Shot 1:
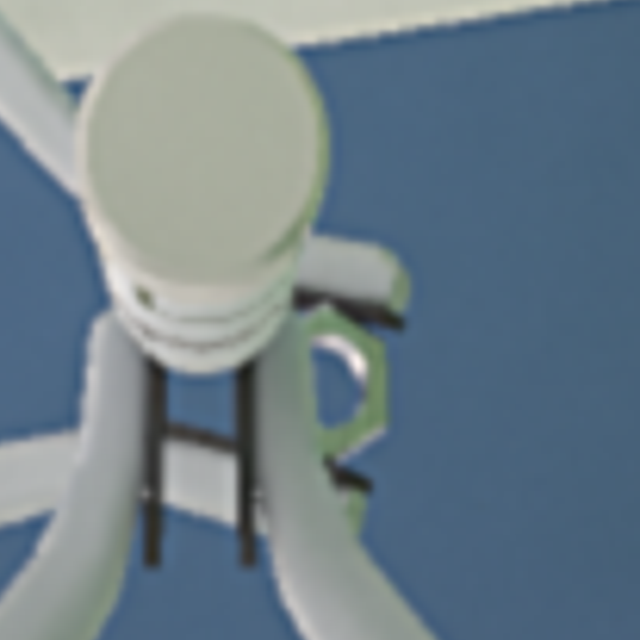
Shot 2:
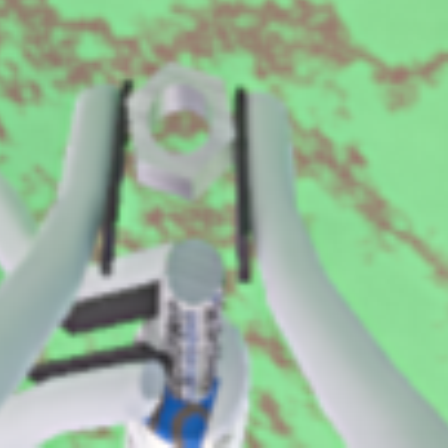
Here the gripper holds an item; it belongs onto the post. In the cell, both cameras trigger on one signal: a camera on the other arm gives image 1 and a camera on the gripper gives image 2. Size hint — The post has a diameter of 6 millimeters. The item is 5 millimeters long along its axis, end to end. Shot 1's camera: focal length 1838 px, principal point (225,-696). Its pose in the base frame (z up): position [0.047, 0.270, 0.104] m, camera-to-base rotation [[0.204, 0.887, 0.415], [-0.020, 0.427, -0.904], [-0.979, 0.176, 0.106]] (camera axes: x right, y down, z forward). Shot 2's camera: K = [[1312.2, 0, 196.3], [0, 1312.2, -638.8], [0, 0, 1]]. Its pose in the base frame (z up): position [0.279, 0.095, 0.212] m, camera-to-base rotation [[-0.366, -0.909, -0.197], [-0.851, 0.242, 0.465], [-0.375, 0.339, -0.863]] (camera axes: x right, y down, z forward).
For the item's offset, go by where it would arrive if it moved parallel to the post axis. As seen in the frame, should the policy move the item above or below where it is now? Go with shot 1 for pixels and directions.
Above

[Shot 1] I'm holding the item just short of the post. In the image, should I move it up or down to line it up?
up

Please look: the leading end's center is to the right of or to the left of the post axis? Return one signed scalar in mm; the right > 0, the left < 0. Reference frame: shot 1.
10.0
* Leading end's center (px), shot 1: (327,380)
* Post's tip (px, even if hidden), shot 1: (201,313)
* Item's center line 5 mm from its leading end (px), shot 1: (321,390)
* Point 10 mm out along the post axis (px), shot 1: (201,329)
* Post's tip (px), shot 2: (194,272)
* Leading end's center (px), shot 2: (182,142)
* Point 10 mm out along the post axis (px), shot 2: (197,223)
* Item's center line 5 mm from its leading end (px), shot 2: (180,118)
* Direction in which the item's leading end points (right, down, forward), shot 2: [0.03, 0.81, 0.58]
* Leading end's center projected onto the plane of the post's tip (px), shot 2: (181,147)
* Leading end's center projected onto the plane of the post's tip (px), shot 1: (328,379)

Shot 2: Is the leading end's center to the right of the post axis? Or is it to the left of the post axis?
Left

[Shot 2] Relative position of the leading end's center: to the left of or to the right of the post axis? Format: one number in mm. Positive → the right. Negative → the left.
-1.8
